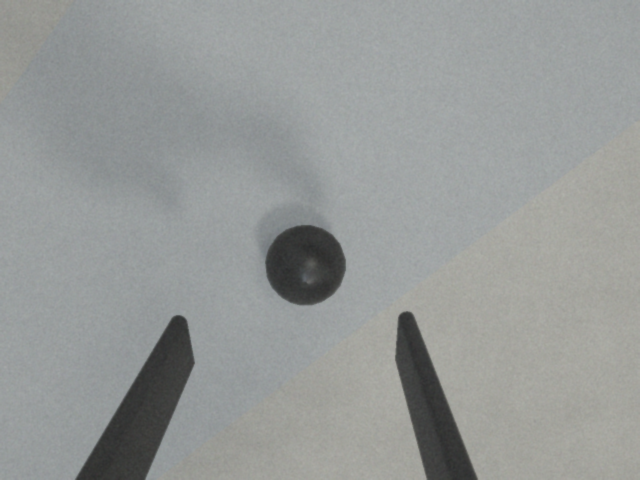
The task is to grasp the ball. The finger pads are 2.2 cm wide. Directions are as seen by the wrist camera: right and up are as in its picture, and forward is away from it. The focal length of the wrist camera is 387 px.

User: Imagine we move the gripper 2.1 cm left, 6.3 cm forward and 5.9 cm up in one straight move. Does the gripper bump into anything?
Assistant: No.

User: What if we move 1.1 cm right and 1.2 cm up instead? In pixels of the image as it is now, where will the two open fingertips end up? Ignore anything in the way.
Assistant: (224, 303) and (428, 300)

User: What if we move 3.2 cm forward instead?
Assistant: (217, 320) and (380, 317)

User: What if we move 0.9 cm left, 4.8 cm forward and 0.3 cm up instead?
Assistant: (208, 307) and (356, 304)

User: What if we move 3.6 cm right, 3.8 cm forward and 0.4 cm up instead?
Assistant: (304, 306) and (461, 303)

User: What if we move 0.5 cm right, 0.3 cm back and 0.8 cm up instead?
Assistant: (205, 317) and (413, 314)

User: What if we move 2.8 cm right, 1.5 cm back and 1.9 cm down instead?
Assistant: (271, 416) and (502, 412)

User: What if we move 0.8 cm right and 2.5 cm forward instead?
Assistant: (233, 323) and (403, 320)

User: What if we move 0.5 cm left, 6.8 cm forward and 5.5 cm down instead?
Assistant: (225, 412) and (359, 410)
